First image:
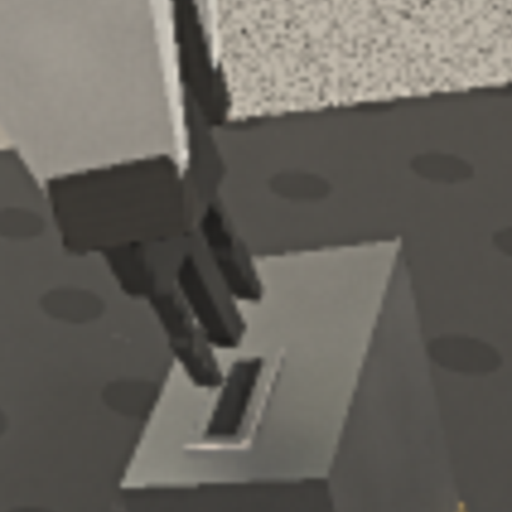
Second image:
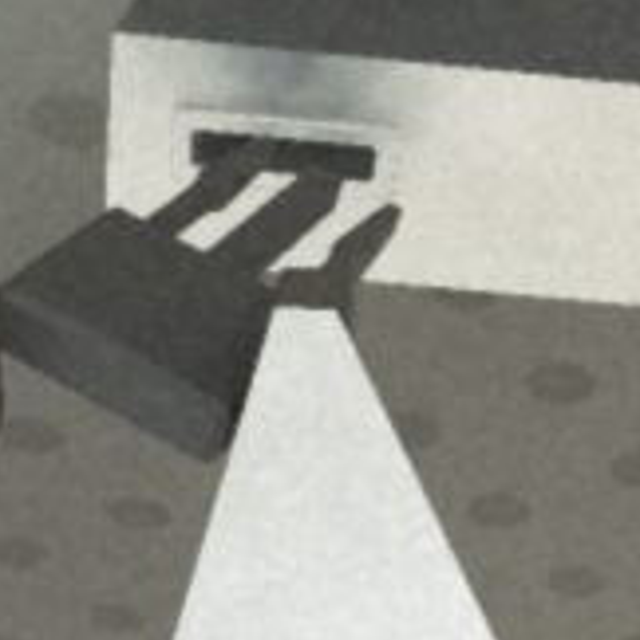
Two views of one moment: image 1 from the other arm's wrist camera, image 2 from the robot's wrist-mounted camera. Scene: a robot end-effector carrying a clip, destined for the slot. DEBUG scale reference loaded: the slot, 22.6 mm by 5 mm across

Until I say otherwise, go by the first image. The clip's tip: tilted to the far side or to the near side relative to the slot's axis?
Far side

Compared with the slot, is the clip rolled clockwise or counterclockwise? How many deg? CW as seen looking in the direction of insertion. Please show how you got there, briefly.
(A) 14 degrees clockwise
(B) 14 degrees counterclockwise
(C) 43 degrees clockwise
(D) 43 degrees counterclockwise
Across its tip, its midline runs from [216, 337] to [242, 339]
Matched to the slot, that would run from [215, 339] to [243, 336]
So it's rolled about 14° clockwise
=> A

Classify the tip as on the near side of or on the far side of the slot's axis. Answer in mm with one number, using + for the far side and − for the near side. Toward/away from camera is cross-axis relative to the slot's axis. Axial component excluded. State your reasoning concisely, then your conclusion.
The first image: tip at [229, 338], slot at [234, 397]
The second image: tip at [325, 185], slot at [282, 156]
Let g be the gap along the axis, d the offset away from the first image's camera, and s the offset to the right in the first image
s ≈ 1.6 mm
In the first image it looks 9.5 mm out along the axis: 0.85 g + 0.52 d = 9.5
In the second image it looks 5.7 mm across the axis (right is positive): 0.88 d + 0.48 s = 5.7
Solving: g = 7.7 mm, d = 5.6 mm
=> 5.6

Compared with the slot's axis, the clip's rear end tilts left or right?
Left

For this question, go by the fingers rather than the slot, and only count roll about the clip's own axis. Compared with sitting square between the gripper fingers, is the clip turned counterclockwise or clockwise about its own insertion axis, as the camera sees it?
Clockwise
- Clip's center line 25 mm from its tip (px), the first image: [180, 241]
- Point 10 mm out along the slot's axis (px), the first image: [220, 345]
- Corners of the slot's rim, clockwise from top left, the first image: [233, 360], [265, 357], [235, 436], [202, 438]
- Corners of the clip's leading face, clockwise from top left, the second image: [258, 133], [404, 208], [392, 238], [248, 163]
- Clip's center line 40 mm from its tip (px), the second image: [144, 339]
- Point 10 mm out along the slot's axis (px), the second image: [273, 191]
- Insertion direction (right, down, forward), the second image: [-0.02, -0.32, 0.95]
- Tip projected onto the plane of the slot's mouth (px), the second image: [330, 158]
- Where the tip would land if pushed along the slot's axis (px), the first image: [240, 377]
